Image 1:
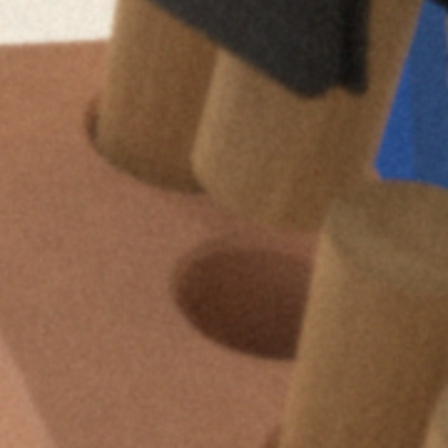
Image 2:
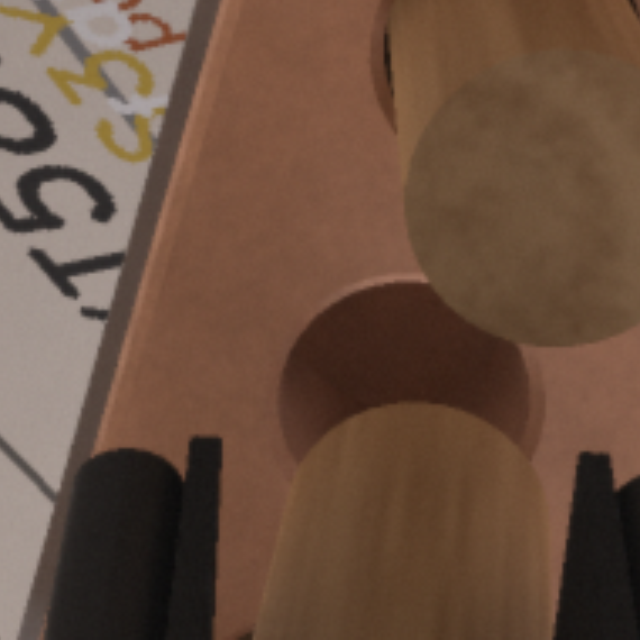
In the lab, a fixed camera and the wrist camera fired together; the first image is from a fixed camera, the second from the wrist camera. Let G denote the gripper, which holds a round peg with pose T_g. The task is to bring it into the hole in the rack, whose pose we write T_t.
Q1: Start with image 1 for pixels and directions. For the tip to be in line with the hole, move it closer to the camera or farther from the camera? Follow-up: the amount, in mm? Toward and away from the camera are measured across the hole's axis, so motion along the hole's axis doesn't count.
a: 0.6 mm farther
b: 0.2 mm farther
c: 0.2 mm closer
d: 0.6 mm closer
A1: d

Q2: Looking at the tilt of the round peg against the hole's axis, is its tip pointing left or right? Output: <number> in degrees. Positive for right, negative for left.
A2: -4

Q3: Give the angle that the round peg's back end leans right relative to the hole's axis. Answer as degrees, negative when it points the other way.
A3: 4

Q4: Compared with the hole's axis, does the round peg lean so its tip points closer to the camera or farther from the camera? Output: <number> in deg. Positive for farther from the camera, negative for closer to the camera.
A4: -4
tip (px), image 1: (277, 178)
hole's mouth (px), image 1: (268, 297)
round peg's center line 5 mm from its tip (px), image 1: (294, 120)
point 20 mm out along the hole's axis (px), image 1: (311, 72)
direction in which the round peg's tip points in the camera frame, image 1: [-0.34, 0.71, 0.62]
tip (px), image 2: (417, 527)
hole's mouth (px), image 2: (405, 407)
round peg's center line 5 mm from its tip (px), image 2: (410, 584)
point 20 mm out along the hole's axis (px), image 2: (420, 624)
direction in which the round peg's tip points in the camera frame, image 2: [0.04, -0.17, 0.98]
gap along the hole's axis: 10.1 mm
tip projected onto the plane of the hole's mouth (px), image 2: (409, 427)
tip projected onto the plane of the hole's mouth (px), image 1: (256, 289)

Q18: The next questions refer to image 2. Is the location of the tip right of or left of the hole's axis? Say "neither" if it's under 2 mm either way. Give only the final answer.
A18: neither

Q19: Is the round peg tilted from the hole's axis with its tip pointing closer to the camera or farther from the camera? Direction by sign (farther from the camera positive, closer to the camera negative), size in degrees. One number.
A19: 1

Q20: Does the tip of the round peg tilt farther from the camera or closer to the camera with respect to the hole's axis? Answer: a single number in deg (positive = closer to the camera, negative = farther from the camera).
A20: -1
